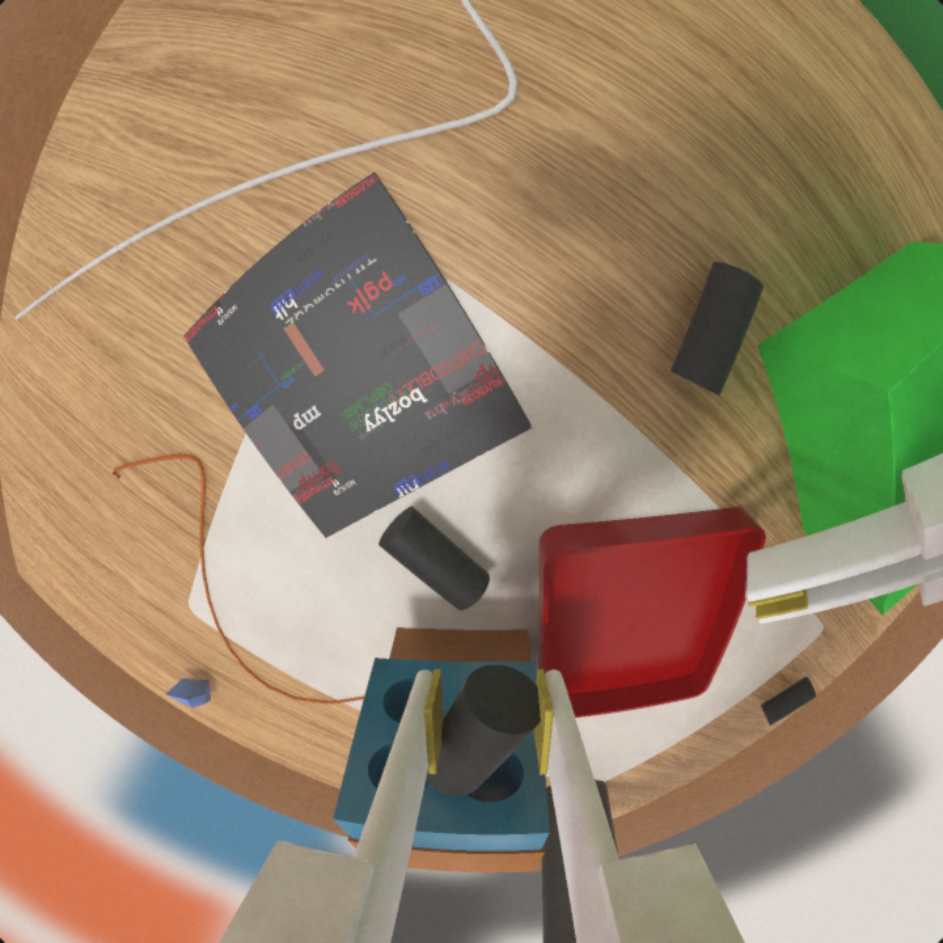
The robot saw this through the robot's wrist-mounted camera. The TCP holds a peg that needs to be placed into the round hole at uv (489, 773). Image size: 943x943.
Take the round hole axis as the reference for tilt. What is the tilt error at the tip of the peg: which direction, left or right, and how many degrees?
Left, 20°
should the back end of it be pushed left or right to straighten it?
left
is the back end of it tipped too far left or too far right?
right
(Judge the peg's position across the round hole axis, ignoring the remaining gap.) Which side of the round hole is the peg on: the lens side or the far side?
the far side
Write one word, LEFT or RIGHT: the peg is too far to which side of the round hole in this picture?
LEFT
